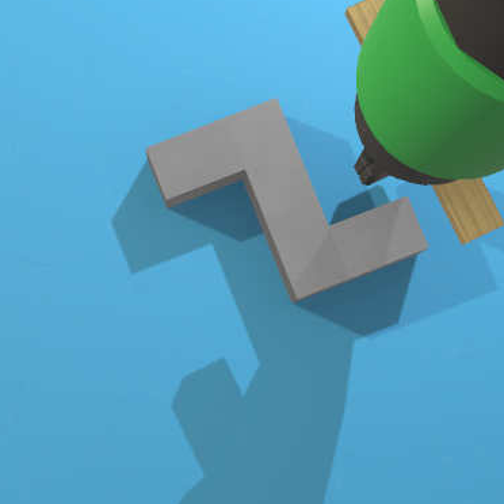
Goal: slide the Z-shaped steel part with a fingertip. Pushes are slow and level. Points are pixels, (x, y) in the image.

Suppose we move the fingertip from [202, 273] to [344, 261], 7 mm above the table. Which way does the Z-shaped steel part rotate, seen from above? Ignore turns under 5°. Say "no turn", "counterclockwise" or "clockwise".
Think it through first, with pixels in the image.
In the image, it goes mostly right.
The center of mass is at [284, 202].
The push's line passes below the center of mass.
Pushing right, below the center of mass, turns it counterclockwise.
Answer: counterclockwise
